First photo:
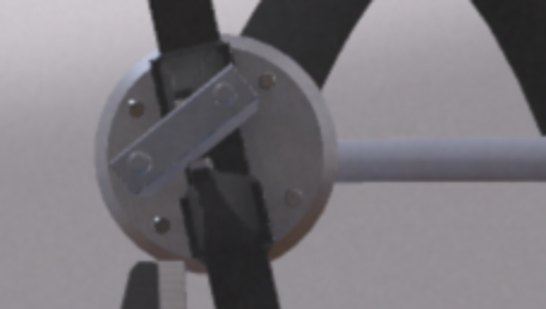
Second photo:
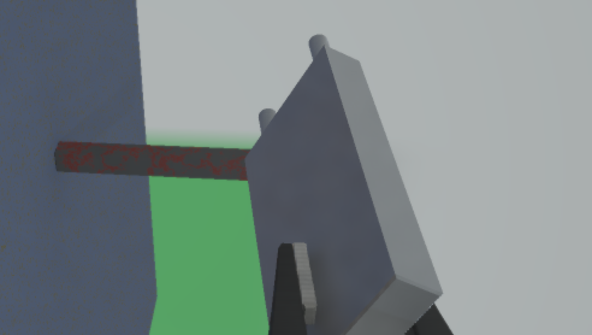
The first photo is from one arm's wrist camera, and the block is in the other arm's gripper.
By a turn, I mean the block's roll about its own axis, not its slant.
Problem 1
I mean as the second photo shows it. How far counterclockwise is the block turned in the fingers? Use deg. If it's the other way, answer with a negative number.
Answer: -27

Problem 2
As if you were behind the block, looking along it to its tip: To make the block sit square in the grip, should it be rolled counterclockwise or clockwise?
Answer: Counterclockwise

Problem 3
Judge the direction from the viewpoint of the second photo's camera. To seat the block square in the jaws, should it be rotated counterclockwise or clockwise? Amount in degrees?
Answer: Counterclockwise, 27°

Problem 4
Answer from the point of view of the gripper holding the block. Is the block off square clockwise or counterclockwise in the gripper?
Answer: Clockwise
